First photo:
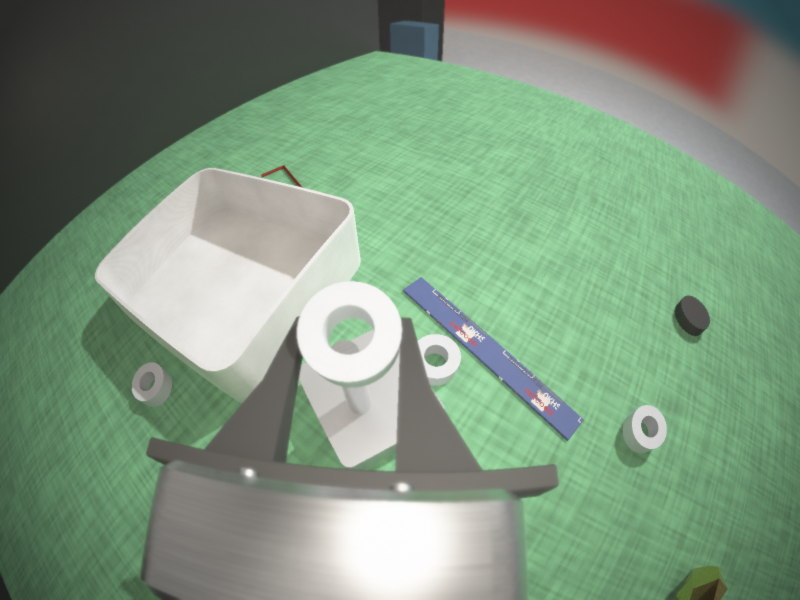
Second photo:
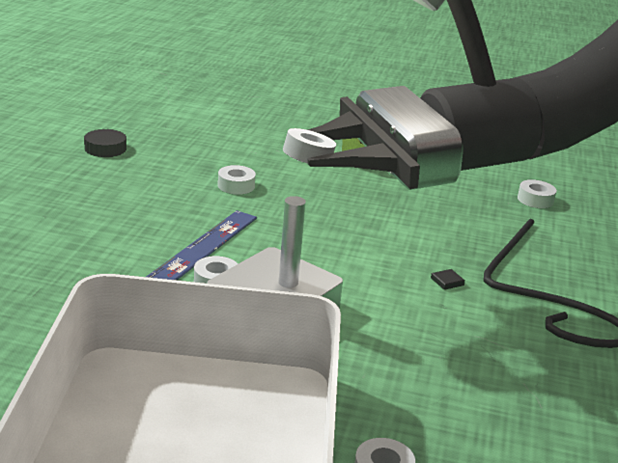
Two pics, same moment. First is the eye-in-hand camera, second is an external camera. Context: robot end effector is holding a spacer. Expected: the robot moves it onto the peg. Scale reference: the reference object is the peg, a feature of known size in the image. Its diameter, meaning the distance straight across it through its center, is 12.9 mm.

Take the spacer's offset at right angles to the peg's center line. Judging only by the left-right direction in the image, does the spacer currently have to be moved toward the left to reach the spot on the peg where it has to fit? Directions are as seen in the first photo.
Yes

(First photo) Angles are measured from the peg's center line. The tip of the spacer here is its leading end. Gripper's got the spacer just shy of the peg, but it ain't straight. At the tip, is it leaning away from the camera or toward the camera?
Away

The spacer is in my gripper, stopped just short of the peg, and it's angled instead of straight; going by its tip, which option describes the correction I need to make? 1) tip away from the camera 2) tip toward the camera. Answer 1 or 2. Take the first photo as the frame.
2

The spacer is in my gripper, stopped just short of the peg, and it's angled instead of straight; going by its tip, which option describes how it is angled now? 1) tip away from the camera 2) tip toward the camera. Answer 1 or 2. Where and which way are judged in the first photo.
1

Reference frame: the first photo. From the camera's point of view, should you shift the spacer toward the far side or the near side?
The far side

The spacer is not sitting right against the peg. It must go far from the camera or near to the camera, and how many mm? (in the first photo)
Far from the camera, by 10.3 mm.

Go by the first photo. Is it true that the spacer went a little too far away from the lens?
No
